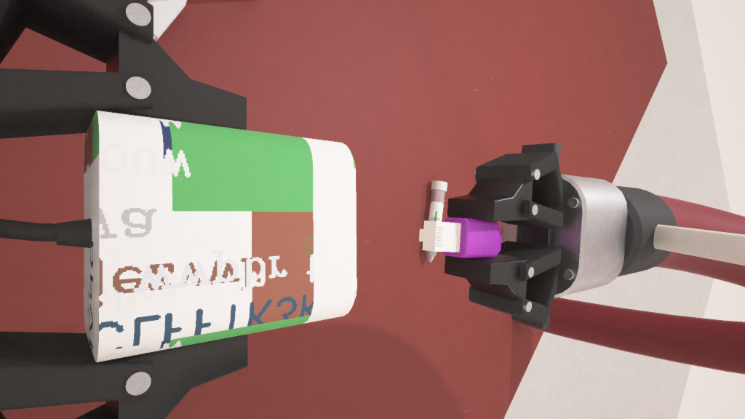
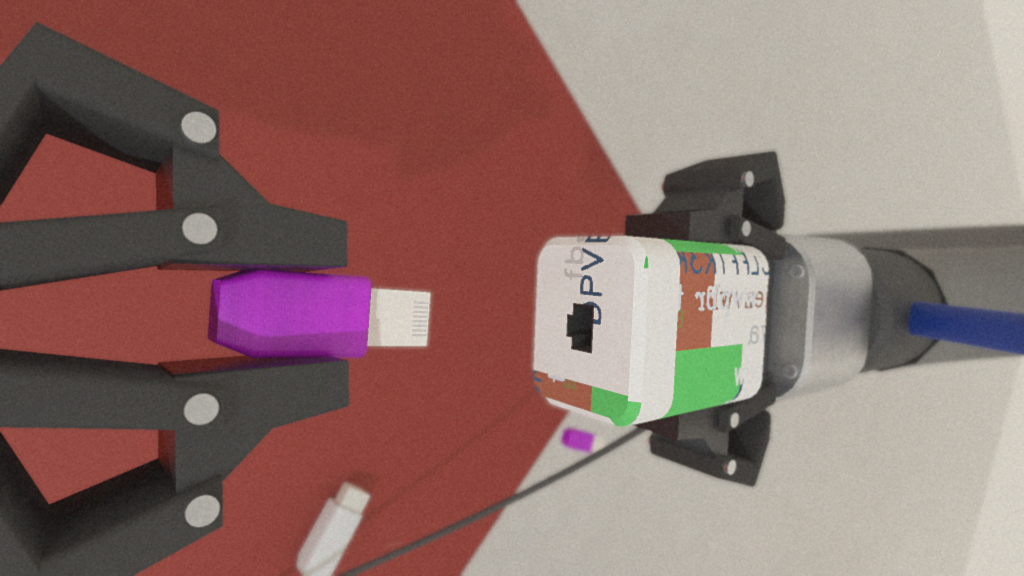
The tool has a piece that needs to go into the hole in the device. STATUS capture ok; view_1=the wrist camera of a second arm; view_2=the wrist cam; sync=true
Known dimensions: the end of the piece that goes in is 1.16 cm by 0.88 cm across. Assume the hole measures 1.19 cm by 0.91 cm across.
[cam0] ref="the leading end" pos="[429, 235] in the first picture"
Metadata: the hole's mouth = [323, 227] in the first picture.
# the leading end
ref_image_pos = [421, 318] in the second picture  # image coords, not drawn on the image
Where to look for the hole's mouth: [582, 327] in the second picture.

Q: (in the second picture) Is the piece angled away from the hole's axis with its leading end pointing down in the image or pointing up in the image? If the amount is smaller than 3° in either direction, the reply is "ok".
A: Down
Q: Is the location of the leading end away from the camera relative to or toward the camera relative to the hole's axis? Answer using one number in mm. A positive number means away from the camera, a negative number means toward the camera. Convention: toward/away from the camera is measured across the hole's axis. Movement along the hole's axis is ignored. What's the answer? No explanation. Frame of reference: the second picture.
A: 0.9
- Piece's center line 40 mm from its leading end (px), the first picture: [490, 238]
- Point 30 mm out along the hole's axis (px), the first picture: [395, 225]
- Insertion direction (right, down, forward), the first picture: [-0.79, 0.00, -0.62]
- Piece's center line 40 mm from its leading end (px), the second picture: [223, 310]
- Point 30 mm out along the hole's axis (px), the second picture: [493, 333]
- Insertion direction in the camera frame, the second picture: [0.80, -0.01, 0.60]
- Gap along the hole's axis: 48.8 mm
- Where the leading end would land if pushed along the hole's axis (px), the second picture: [579, 311]
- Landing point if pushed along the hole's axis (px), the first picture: [321, 241]
